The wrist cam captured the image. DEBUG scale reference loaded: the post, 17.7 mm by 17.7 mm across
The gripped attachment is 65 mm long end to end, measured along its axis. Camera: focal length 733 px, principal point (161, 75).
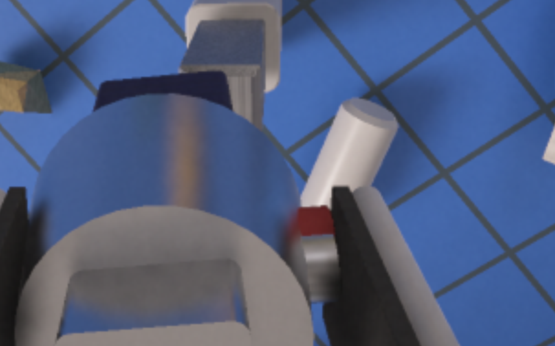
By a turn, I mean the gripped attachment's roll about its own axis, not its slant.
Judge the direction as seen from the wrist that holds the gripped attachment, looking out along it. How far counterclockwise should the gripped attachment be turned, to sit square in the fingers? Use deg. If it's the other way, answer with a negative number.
-6
